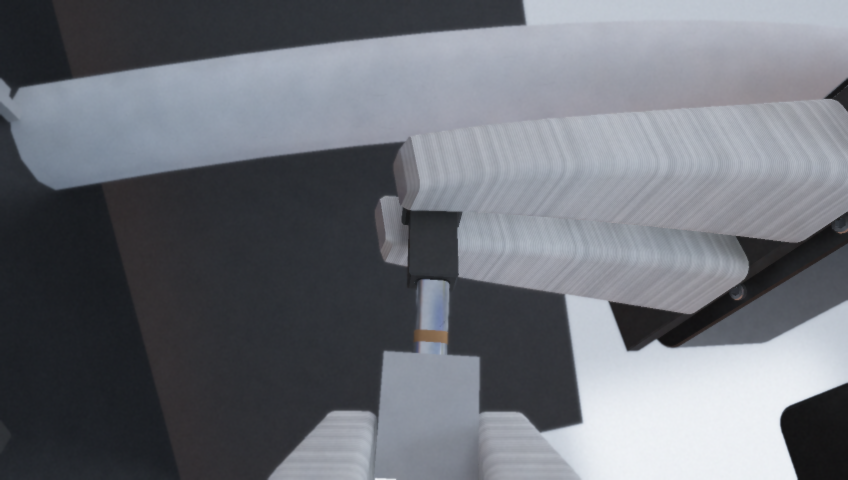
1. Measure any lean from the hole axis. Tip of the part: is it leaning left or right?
Right.

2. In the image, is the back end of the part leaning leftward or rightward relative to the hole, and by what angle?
Leftward, 3°

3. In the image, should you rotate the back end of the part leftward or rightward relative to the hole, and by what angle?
Rightward, 3°

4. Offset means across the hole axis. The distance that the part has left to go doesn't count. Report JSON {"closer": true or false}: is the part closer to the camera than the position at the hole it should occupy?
{"closer": true}

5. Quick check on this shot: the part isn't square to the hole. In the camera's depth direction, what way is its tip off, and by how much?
Toward the camera, 11°
